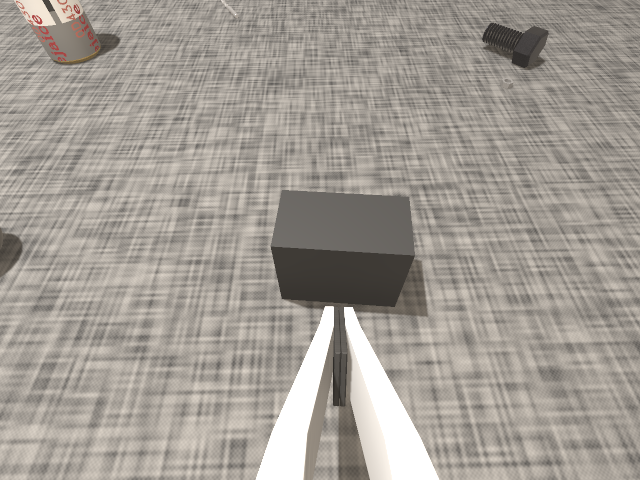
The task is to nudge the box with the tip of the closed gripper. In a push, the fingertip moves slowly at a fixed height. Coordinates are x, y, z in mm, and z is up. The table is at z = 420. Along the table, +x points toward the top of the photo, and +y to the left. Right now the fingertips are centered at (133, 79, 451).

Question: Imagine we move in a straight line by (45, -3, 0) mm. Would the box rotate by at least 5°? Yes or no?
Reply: No

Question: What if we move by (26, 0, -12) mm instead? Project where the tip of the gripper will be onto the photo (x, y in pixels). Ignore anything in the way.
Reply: (335, 292)

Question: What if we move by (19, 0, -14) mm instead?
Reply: (336, 304)
